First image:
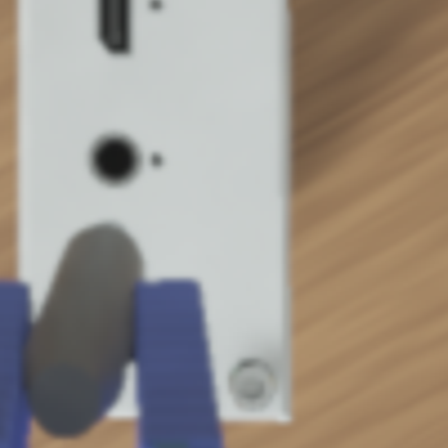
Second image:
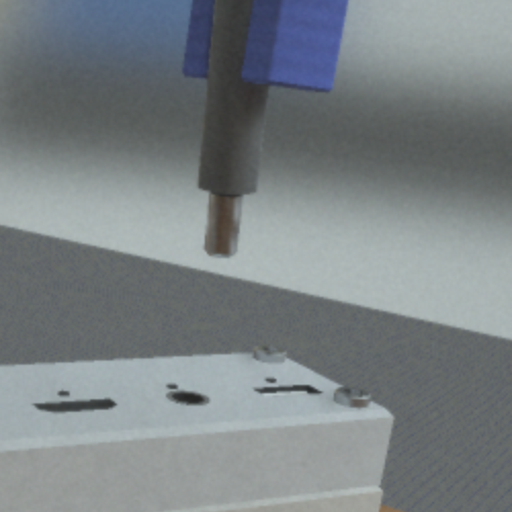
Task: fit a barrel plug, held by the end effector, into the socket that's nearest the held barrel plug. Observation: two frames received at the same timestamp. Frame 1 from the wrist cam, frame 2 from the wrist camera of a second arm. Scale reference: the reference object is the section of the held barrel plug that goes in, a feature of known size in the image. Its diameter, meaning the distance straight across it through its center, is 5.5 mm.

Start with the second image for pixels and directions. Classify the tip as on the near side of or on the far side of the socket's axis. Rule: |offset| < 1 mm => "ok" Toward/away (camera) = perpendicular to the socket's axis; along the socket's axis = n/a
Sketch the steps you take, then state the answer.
The second image: tip at [219, 255], socket at [188, 398]
The first image: tip at [110, 241], socket at [115, 159]
Let g be the gap along the axis, d the offset away from the second image's camera, and s the offset to the right in the second image
s ≈ 2.1 mm
In the second image it looks 24.1 mm out along the axis: 0.95 g + 0.31 d = 24.1
In the first image it looks 0.6 mm across the axis (right is positive): 0.9 d - 0.43 s = 0.6
Solving: g = 24.8 mm, d = 1.7 mm
Final answer: far side
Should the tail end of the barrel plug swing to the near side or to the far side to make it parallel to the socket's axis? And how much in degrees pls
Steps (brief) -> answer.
If it were straight, the barrel plug would be seen about 79° from end-on
It's seen about 76° from end-on
Its tail end leans 79 - 76 = 3° to the near side, so its tip points to the far side
Final answer: far side, 3 degrees
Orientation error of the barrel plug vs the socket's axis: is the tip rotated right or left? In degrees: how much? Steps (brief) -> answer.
Tip at [219, 255]
30 mm back along its center line: [240, 64]
If it were straight, that would be at [245, 64]
The difference has a component of 5.5 px left
At about 6.48 px/mm, that's 5.5 / 6.48 = 0.8 mm
Its tail end leans asin(0.8 / 30) = 2° that way, so its tip points right
Final answer: right, 2 degrees
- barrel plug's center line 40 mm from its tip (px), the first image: [76, 361]
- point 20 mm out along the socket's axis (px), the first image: [109, 205]
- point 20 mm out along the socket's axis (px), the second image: [202, 284]
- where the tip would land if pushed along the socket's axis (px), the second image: [200, 396]
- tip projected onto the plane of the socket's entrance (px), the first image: [117, 179]
